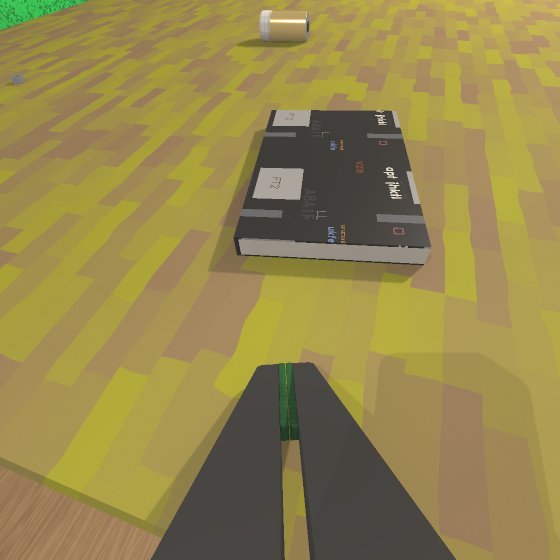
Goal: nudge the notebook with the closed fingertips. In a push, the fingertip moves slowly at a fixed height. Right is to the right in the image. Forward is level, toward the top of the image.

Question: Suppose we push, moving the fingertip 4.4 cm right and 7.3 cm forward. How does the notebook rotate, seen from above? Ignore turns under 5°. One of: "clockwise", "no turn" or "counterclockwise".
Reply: counterclockwise
